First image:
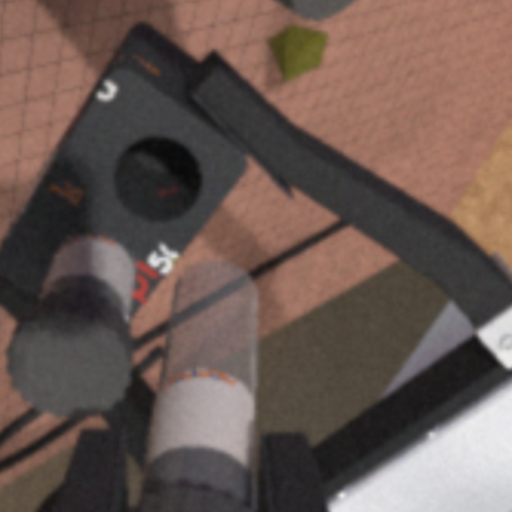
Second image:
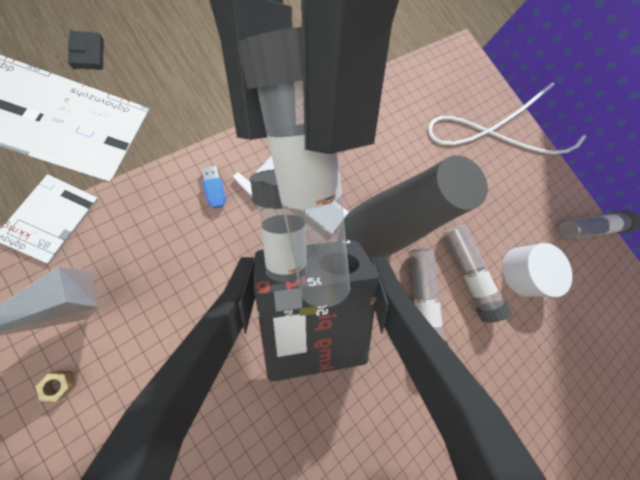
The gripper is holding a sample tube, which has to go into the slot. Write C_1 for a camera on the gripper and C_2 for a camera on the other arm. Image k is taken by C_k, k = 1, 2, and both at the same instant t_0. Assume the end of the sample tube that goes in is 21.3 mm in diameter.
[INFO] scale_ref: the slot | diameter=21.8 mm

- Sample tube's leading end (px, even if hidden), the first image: (215, 294)
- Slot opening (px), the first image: (157, 180)
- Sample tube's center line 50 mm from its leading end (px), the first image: (203, 426)
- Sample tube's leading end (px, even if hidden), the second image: (325, 290)
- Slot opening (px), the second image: (339, 263)
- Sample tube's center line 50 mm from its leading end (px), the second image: (308, 181)
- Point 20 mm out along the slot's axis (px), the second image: (340, 230)
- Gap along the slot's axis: 6.2 mm
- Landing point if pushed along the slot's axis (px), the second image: (325, 301)
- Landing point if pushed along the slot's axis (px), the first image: (214, 283)
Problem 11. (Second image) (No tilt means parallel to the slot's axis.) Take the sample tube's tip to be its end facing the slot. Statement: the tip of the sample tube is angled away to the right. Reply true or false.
true
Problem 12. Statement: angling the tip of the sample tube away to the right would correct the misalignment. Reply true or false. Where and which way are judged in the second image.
false
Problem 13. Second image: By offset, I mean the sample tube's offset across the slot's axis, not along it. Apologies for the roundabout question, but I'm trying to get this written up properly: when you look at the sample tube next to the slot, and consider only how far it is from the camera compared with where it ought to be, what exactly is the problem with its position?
It's too close to the camera
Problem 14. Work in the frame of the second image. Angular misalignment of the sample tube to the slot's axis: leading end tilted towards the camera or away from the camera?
Away
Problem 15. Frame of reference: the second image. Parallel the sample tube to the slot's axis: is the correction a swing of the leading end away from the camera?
No
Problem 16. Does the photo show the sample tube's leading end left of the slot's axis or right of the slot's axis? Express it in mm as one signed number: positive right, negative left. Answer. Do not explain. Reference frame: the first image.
15.6
